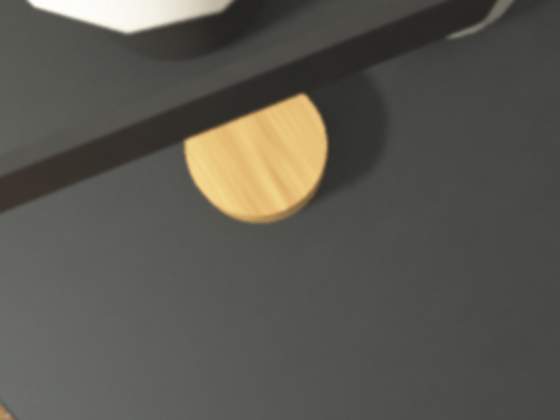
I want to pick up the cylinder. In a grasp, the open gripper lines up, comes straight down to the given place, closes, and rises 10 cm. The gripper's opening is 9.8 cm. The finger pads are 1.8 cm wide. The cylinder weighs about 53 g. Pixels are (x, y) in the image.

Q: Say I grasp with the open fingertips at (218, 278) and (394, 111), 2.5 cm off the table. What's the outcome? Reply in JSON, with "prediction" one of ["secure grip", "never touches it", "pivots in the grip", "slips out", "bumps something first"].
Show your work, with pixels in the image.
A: Way in: clear.
The fingers overlap it by 1.2 cm from their tips.
They meet a corner or a slope.
That's too steep for friction to hold.
Answer: {"prediction": "slips out"}
